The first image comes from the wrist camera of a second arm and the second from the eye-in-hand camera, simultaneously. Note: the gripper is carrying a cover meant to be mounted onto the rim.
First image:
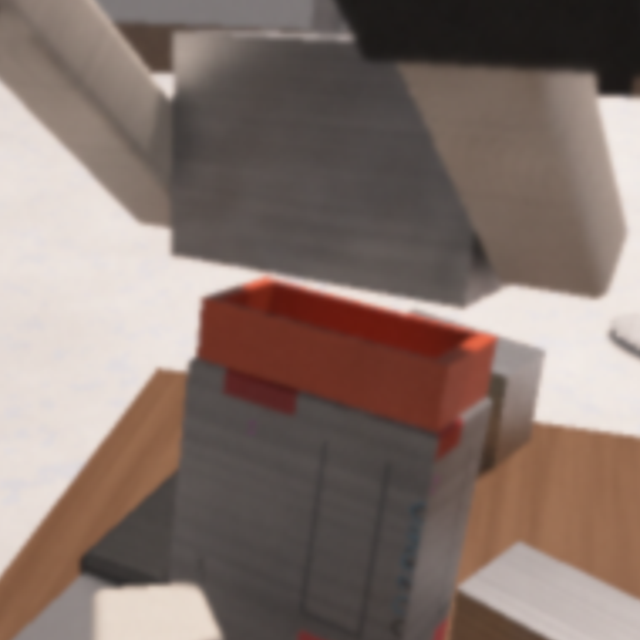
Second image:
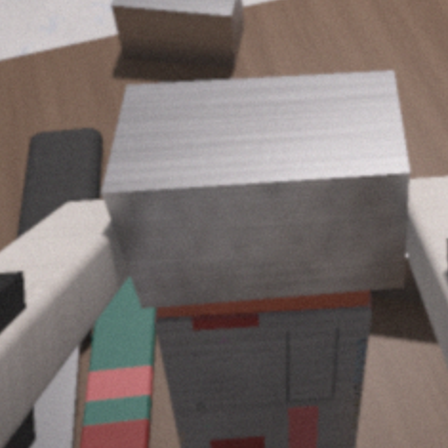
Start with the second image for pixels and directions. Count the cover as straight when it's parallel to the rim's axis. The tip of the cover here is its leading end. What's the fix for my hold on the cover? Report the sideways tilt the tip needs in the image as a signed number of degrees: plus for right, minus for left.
-4°
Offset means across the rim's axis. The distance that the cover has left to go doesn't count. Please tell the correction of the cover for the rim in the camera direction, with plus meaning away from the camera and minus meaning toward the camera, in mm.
+7.3 mm
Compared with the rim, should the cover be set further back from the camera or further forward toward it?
Further back
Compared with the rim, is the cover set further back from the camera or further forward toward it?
Further forward
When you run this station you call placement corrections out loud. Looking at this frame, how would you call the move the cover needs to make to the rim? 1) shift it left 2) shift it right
1
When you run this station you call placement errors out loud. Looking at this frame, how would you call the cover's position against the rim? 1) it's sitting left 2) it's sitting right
2
